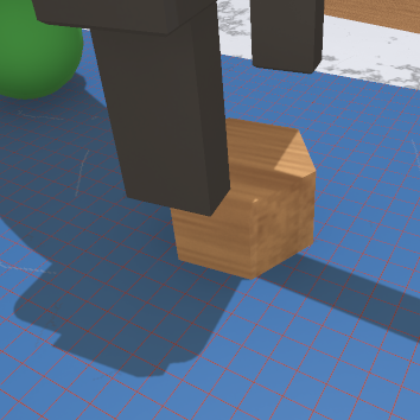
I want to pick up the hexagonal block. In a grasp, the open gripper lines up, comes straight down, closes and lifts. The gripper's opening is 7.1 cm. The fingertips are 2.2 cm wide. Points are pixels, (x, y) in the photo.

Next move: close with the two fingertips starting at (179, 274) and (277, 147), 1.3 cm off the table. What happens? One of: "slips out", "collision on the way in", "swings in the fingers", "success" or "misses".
success
